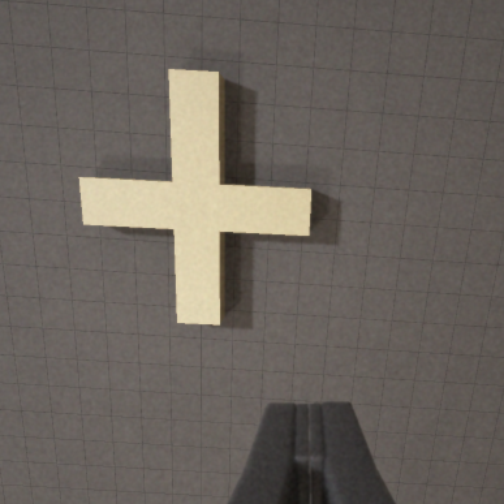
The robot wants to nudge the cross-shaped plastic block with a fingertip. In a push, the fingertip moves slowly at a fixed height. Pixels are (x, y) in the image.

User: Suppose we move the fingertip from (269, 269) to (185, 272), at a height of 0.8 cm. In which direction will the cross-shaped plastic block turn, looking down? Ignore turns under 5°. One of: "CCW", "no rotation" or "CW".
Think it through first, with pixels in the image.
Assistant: In the image, it goes mostly left.
The center of mass is at (199, 206).
The push's line passes below the center of mass.
Pushing left, below the center of mass, turns it clockwise.
Answer: CW
